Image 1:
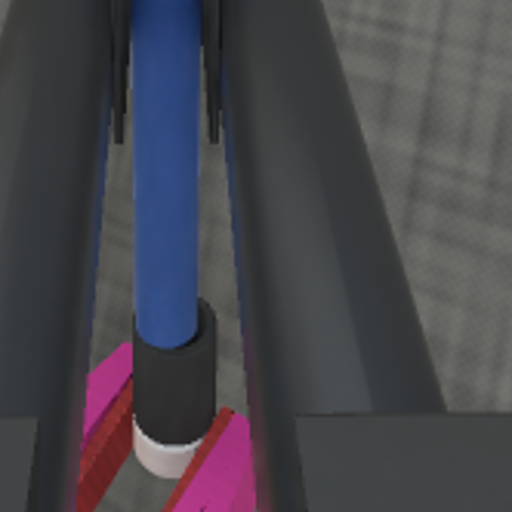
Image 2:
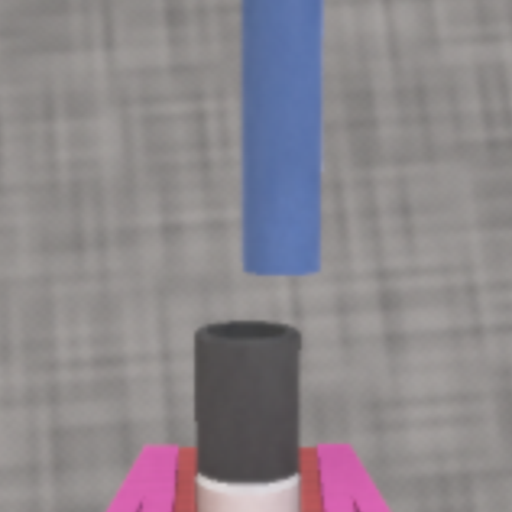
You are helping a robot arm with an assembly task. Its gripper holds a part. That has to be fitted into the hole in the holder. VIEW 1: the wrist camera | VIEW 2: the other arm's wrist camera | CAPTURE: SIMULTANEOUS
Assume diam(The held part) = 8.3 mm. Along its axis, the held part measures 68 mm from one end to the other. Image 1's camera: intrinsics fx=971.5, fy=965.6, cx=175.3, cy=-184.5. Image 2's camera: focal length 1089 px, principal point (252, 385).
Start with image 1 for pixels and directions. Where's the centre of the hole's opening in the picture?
(174, 321)
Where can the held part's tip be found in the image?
(166, 321)
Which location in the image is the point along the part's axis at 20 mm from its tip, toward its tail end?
(166, 198)
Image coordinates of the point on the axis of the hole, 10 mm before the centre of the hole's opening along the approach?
(174, 265)
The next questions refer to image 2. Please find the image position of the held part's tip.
(281, 270)
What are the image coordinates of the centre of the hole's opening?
(247, 330)
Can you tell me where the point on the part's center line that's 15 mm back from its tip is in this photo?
(281, 125)
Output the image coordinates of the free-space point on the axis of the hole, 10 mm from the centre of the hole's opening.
(246, 242)
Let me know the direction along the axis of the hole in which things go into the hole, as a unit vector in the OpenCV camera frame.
[0.00, 0.97, 0.25]
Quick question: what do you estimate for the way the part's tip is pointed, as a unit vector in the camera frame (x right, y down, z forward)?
[0.00, 0.97, 0.25]
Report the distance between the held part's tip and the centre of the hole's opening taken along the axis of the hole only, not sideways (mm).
7.9
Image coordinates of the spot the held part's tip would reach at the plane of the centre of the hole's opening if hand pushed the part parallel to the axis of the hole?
(281, 342)
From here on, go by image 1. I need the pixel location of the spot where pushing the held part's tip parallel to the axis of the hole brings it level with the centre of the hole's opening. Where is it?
(166, 367)
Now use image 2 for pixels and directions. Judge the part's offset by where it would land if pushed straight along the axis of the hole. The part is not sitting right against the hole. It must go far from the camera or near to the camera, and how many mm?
Far from the camera, by 6.7 mm.
